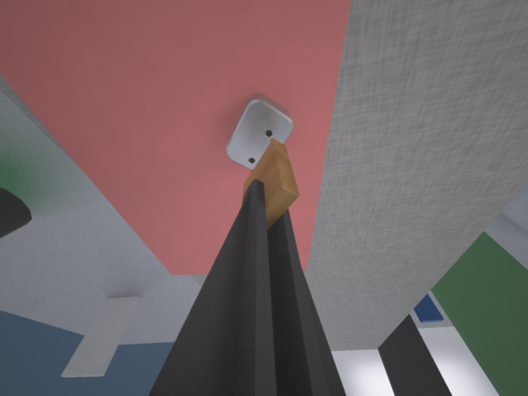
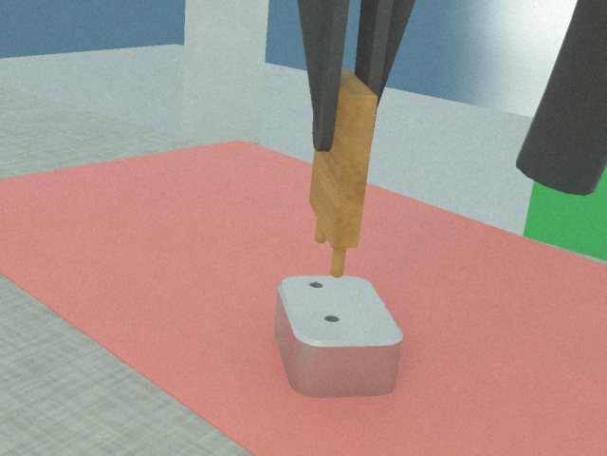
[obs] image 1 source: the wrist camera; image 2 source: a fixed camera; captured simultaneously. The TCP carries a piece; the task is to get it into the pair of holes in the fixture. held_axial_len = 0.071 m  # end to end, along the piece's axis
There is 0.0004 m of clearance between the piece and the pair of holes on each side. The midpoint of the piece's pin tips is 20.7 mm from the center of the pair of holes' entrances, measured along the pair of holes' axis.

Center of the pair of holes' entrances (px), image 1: [259, 148]
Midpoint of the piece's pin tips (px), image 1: [262, 157]
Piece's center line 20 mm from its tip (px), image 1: [263, 169]
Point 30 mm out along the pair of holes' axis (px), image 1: [259, 165]
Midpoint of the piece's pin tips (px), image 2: [328, 257]
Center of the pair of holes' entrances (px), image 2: [323, 300]
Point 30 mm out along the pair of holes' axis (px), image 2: [330, 232]
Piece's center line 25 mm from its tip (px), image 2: [334, 199]
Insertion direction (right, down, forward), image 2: [-0.08, 0.93, 0.35]
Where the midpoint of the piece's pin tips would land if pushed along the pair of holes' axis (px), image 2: [323, 304]
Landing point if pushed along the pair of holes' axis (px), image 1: [262, 145]
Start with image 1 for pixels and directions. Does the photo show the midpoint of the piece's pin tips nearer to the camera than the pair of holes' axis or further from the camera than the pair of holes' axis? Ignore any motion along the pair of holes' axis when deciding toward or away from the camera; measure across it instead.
Nearer
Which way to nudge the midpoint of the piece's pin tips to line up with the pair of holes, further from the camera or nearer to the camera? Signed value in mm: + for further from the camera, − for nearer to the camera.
3
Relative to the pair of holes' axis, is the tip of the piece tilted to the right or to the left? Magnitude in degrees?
1.4° left
